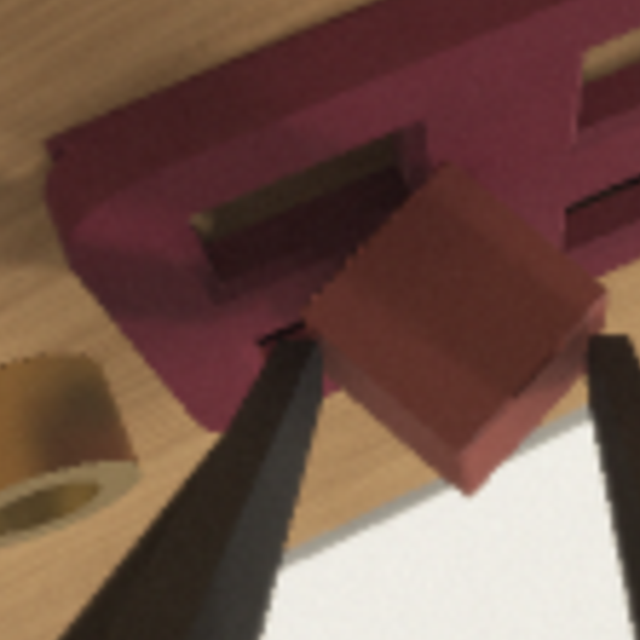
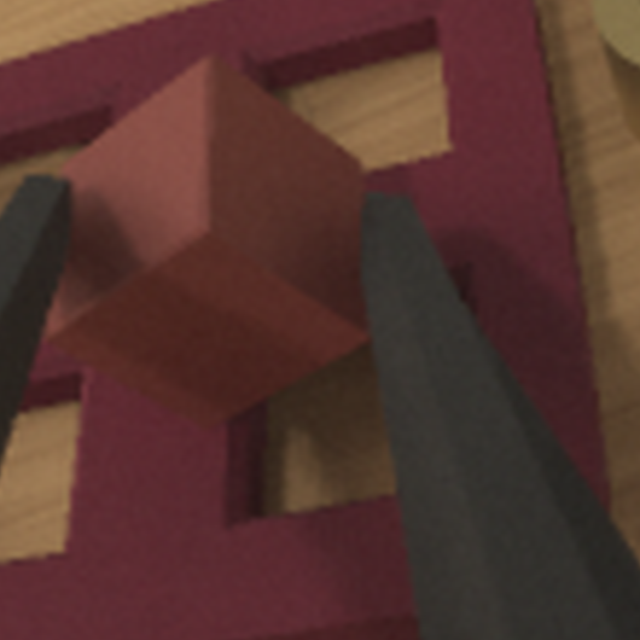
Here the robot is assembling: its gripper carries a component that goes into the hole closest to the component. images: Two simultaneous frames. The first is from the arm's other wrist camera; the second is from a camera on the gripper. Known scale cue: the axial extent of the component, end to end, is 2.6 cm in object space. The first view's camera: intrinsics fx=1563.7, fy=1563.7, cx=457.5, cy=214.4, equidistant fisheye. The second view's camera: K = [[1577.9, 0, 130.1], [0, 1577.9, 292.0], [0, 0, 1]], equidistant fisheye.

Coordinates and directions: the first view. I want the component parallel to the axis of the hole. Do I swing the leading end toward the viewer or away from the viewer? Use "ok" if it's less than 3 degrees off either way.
ok
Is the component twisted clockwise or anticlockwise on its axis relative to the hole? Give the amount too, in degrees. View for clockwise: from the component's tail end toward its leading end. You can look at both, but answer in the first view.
0 degrees
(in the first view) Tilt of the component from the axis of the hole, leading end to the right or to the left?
Left
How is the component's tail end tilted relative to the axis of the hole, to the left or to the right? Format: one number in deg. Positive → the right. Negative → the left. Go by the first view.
24
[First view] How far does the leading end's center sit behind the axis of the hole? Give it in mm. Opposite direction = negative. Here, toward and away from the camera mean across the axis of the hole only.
11.5
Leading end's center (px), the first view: [381, 270]
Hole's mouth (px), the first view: [311, 219]
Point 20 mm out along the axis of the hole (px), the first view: [378, 369]
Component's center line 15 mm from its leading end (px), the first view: [471, 346]
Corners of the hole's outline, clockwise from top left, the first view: [187, 225], [409, 131], [420, 214], [226, 297]
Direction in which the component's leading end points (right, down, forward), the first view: [-0.74, -0.61, 0.27]
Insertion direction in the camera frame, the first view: [-0.41, -0.85, 0.32]
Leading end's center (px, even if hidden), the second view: [289, 298]
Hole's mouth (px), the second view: [352, 392]
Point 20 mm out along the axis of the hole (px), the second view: [293, 285]
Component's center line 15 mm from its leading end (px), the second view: [196, 238]
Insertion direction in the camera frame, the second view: [0.41, 0.60, 0.68]
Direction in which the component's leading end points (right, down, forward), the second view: [0.75, 0.44, 0.50]
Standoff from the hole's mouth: 5.5 mm
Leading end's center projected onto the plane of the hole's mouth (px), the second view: [304, 325]
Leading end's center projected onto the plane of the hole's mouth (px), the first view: [364, 232]
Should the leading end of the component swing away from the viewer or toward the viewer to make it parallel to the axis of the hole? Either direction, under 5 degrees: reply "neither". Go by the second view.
Away
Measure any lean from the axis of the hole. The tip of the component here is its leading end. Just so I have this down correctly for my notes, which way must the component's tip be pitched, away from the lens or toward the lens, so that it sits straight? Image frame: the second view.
Away
